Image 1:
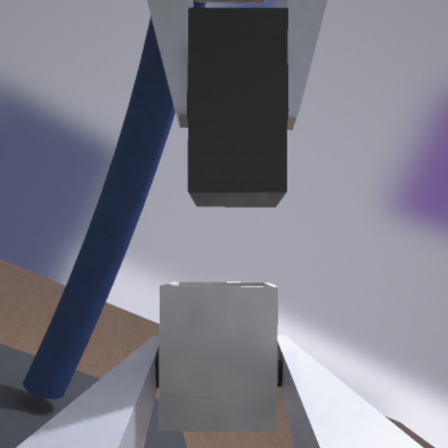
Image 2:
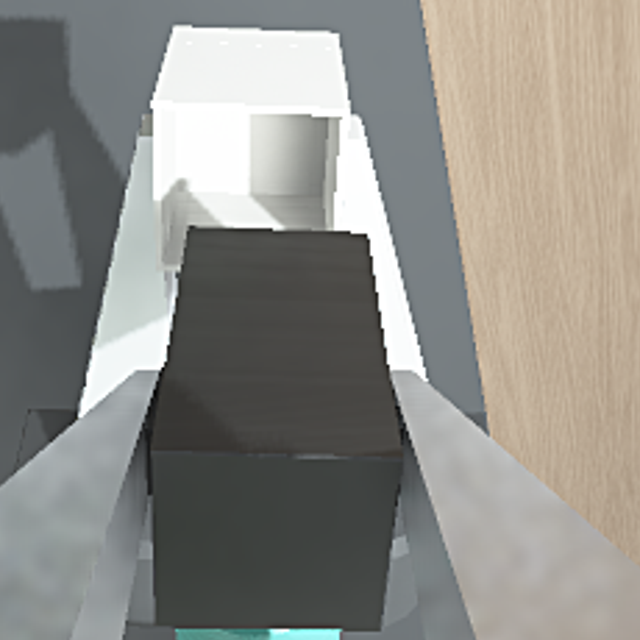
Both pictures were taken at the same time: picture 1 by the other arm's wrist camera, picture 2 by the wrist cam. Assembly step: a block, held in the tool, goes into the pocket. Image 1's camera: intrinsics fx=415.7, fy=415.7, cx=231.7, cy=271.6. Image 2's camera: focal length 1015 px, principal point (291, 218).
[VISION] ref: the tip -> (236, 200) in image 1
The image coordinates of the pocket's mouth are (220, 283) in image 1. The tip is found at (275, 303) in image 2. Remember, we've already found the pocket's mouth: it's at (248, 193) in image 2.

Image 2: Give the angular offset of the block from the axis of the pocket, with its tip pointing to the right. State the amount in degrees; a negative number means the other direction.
0
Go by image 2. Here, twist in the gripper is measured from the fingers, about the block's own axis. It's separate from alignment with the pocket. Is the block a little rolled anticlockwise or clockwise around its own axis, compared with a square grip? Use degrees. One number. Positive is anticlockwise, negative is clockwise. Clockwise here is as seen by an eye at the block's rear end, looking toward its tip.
-2
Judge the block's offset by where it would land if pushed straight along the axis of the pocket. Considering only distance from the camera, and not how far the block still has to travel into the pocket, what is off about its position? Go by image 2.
It is too far from the camera
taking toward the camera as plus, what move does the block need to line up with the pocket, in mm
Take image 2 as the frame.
+6.4 mm
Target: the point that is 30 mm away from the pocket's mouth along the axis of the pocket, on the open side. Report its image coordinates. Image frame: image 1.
(221, 192)
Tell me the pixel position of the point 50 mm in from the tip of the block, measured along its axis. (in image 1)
(237, 39)
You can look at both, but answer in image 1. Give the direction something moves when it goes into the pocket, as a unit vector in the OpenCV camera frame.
[-0.01, 1.00, 0.01]
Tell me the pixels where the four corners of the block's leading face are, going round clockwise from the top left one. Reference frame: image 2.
(188, 224), (368, 231), (354, 376), (188, 371)
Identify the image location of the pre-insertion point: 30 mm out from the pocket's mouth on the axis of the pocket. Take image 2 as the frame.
(244, 281)
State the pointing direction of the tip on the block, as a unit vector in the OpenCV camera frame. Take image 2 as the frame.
[-0.01, -0.47, 0.88]
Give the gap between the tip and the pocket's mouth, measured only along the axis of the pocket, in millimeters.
26.2 mm
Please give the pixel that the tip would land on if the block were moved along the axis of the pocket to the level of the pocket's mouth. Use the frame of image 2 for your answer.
(275, 225)
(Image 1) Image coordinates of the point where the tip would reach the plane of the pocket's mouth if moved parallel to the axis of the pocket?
(236, 284)
